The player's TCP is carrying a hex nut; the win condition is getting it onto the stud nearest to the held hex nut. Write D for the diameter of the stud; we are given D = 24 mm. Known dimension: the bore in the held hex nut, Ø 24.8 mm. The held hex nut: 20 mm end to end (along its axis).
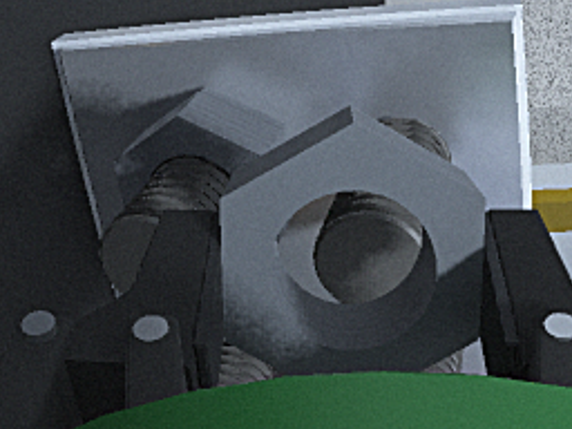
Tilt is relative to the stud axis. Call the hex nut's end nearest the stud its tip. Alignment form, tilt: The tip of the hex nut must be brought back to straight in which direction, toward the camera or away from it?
The tip must be brought back 17° toward the camera.

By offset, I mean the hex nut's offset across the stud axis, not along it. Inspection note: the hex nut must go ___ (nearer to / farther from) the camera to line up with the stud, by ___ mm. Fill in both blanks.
Farther from, 15 mm

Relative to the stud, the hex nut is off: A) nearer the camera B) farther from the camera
A

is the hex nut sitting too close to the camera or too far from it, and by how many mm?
too close to the camera, 15 mm

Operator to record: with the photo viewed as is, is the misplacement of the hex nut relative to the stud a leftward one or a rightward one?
Leftward

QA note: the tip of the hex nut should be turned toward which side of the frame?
Right

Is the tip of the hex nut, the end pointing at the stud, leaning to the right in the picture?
No

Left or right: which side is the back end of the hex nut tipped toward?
Right
